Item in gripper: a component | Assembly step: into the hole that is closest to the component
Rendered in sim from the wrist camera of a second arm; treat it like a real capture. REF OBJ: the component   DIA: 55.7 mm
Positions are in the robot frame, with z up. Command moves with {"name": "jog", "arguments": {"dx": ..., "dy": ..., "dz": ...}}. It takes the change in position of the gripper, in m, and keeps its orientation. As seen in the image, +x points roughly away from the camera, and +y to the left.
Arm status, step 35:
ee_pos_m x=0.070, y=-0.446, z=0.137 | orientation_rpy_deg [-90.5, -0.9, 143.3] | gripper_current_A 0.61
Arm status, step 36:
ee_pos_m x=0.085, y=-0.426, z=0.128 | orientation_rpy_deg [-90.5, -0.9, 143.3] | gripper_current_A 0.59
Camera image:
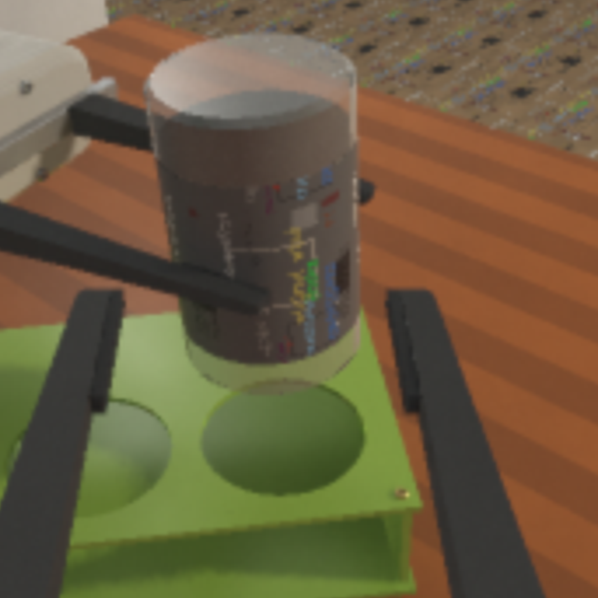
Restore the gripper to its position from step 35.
{"name": "jog", "arguments": {"dx": -0.015, "dy": -0.020, "dz": 0.009}}

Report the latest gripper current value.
0.59 A
